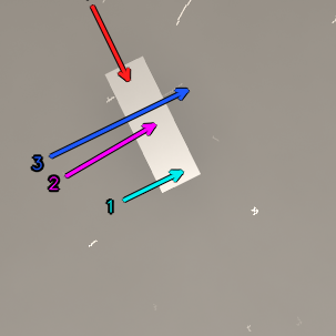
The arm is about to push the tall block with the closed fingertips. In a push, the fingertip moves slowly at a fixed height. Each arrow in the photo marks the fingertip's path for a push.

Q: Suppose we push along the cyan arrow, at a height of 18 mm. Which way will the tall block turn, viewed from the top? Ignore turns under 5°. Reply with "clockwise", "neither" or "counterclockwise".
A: counterclockwise

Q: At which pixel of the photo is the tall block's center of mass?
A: [153, 127]

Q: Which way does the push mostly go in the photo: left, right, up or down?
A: right

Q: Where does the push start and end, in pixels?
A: From [124, 199] to [181, 172]
